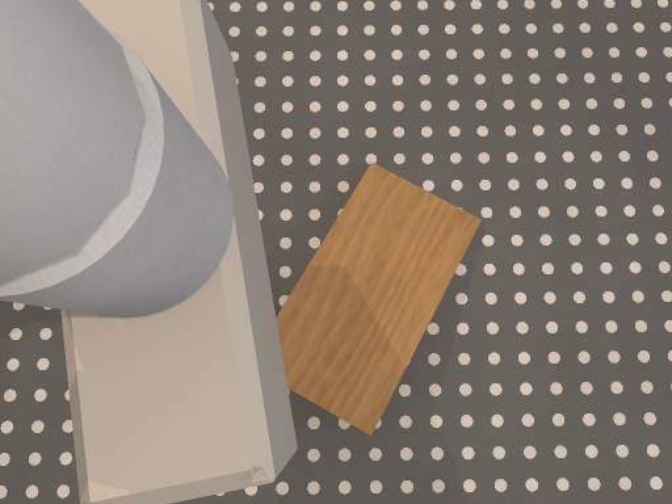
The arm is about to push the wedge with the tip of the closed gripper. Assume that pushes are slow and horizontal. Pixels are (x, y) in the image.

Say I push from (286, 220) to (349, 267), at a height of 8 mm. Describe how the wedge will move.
It slides, and turns clockwise by about 20° (seen from above).
